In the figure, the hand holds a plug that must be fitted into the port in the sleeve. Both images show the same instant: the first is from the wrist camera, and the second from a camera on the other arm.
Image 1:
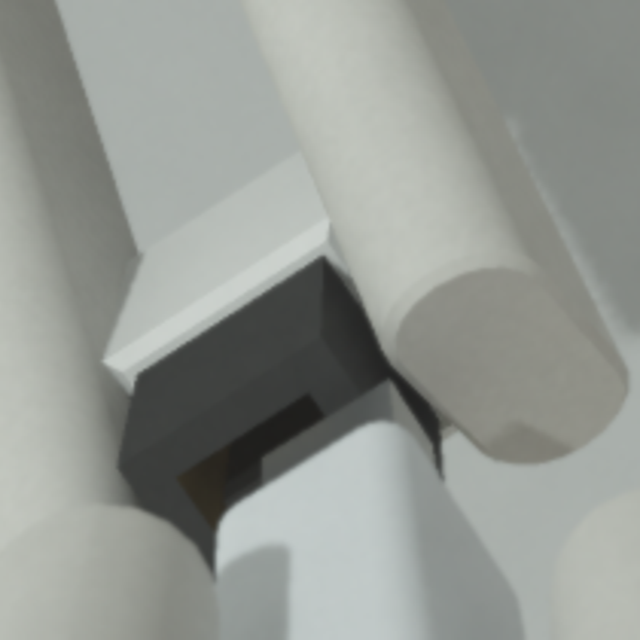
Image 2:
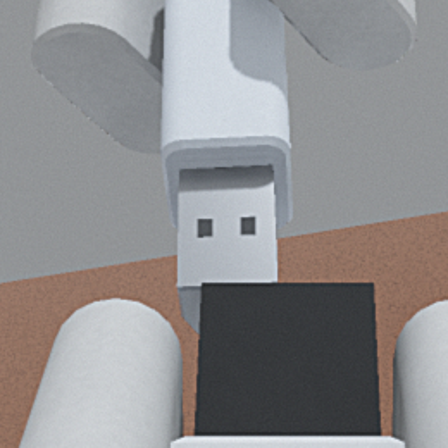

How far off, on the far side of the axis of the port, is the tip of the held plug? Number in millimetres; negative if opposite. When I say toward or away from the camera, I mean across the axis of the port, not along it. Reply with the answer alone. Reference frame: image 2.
0.8
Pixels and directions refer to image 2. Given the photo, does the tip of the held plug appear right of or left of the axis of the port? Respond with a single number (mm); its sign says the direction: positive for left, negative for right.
4.7
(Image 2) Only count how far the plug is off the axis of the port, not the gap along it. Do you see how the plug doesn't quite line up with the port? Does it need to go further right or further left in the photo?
It needs to go further right.
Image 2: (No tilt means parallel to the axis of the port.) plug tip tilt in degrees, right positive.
2
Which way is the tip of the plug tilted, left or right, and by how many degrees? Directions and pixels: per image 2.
Right, 2 degrees
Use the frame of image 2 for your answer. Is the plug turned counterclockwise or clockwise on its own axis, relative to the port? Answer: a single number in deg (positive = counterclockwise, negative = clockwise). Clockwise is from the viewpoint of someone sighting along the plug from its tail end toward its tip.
-2
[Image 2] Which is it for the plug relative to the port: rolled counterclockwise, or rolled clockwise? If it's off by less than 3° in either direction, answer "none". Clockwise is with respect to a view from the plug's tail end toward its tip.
none
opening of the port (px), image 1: x=282, y=492
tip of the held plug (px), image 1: x=361, y=470
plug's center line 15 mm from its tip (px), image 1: x=371, y=595
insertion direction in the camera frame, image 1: [-0.06, -0.15, 0.99]
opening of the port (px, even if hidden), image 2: x=287, y=326
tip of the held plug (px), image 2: x=229, y=312
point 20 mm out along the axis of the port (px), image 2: x=287, y=128
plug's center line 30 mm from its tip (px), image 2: x=226, y=36
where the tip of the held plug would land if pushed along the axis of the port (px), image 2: x=229, y=331
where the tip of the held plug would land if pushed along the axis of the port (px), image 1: x=361, y=457
